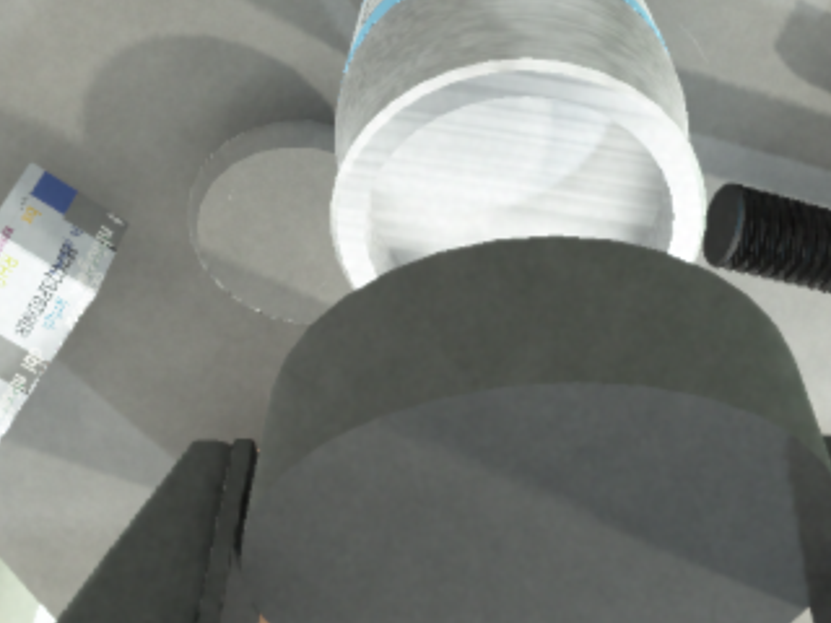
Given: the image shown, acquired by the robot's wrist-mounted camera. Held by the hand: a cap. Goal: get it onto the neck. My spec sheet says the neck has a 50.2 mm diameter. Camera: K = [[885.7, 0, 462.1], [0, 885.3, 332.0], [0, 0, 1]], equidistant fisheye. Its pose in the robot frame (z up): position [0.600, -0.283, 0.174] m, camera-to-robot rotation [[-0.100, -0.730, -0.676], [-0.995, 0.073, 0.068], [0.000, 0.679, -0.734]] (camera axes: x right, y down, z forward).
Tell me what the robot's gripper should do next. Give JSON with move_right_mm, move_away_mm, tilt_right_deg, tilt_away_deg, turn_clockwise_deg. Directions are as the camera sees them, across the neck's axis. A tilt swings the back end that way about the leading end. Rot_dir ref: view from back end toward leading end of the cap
{"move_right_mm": 0.0, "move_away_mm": -0.2, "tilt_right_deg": 0, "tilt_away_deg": 0, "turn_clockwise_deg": 0}

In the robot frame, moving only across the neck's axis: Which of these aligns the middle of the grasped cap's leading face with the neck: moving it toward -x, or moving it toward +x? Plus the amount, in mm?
0.2 mm +x

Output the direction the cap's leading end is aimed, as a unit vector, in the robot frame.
[0.00, 0.00, -1.00]

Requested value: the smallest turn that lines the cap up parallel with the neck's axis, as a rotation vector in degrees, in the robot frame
[0, 0, 0]

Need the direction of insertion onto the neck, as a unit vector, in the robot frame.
[0.00, 0.00, -1.00]

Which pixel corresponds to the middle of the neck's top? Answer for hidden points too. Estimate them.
(520, 235)

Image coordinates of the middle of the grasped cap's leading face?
(537, 451)

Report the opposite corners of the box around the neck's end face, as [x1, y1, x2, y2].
[337, 70, 700, 365]

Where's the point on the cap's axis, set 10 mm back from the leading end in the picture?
(543, 532)

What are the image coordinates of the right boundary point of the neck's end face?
(700, 221)

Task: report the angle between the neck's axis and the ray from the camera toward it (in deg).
37

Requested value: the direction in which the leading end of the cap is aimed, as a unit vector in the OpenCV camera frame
[0.00, -0.68, 0.73]

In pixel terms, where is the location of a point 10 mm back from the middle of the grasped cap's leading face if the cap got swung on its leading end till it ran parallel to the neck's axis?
(543, 532)

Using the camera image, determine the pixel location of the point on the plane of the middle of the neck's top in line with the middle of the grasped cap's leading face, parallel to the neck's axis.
(520, 236)

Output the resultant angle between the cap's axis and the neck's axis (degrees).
0
